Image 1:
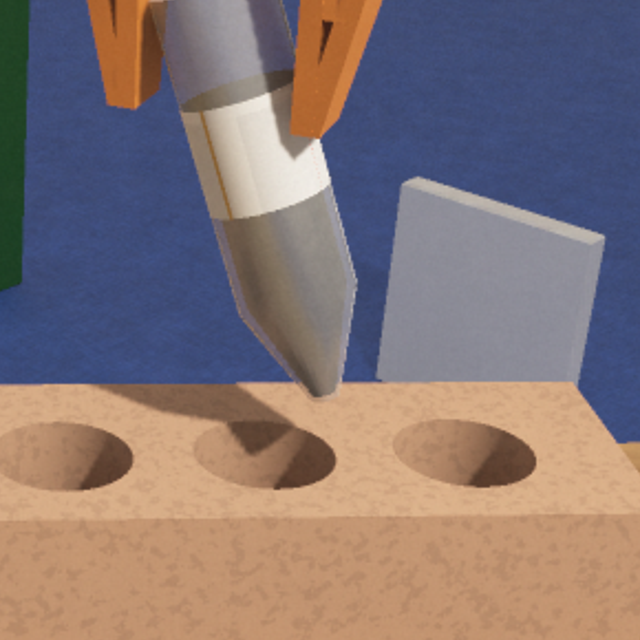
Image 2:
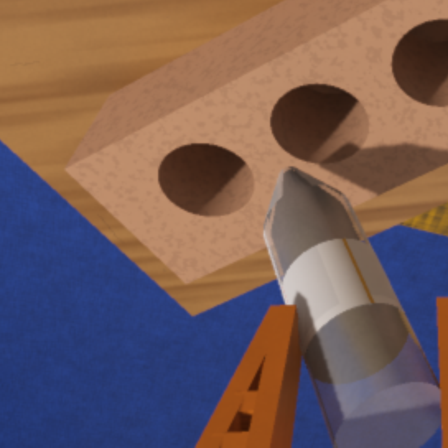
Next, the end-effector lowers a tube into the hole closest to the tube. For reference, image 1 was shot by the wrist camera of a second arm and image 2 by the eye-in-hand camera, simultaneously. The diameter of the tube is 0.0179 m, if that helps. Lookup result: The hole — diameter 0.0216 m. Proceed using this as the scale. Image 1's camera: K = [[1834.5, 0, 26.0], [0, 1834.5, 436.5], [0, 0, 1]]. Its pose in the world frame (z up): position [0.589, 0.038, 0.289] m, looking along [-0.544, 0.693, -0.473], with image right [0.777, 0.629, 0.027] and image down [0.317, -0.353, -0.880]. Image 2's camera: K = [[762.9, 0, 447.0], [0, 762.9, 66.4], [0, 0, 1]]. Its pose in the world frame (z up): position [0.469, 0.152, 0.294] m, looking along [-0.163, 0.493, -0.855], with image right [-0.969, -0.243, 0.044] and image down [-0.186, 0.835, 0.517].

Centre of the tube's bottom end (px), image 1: (325, 396)
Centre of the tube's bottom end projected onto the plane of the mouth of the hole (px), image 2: (293, 152)
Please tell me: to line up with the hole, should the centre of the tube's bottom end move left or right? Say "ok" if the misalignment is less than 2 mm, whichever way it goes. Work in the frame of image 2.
Right
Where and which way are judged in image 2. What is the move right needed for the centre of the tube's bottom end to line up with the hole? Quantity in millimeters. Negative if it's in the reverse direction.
5
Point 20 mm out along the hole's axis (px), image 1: (276, 333)
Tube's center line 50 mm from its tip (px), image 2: (362, 352)
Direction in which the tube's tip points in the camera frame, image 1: [0.30, 0.90, 0.32]
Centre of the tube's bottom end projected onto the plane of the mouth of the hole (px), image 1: (319, 443)
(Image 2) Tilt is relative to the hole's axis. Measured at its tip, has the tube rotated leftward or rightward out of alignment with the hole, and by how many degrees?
Leftward, 20°
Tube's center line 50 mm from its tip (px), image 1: (236, 78)
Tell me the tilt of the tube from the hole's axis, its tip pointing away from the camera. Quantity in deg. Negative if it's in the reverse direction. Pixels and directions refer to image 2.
6
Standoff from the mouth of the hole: 8 mm
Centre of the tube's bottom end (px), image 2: (289, 174)
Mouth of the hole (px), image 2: (320, 125)
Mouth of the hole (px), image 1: (264, 453)
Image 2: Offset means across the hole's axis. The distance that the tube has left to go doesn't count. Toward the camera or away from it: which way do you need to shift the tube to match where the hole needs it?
Toward
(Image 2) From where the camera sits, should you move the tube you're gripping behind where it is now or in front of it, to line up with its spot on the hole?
In front
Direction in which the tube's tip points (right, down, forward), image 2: [-0.40, -0.47, 0.79]
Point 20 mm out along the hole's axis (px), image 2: (309, 184)
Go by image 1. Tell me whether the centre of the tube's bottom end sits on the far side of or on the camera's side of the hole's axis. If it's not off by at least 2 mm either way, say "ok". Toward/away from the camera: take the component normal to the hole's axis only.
Far side
